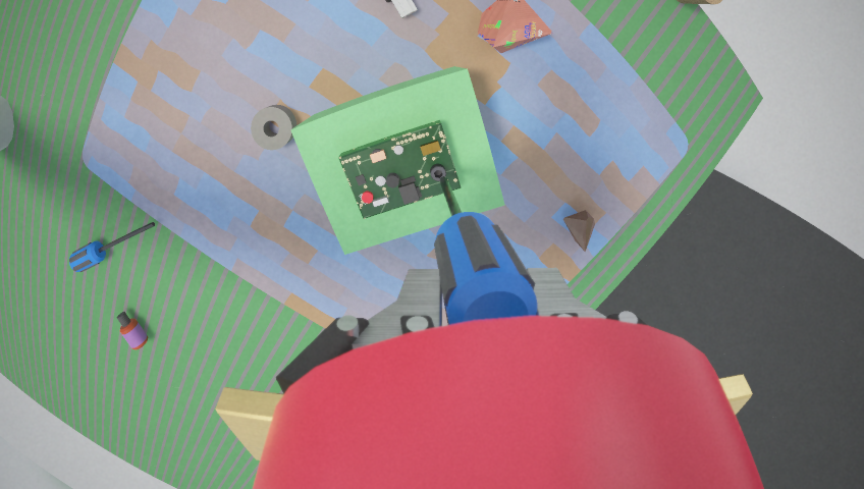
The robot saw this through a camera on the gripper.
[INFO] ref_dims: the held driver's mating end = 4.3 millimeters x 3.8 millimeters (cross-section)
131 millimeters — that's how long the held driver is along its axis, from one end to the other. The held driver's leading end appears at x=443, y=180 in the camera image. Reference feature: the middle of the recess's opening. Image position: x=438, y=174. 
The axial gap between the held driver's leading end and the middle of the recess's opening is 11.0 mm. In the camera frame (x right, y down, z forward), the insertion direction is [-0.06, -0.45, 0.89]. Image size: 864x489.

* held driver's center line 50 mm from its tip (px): x=454, y=208
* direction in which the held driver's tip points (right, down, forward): [-0.06, -0.39, 0.92]
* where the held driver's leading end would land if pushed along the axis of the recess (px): x=441, y=174

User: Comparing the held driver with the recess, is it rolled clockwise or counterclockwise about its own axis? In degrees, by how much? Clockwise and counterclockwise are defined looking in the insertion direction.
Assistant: Can't tell exactly from this view: somewhere between 25 deg clockwise and 7 deg counterclockwise. I'd look again from closer, or from another side.

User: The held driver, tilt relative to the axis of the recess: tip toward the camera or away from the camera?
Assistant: away

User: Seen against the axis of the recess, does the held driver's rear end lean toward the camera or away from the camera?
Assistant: toward

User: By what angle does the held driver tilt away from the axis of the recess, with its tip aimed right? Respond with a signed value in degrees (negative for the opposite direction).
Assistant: -1

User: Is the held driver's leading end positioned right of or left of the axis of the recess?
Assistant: right
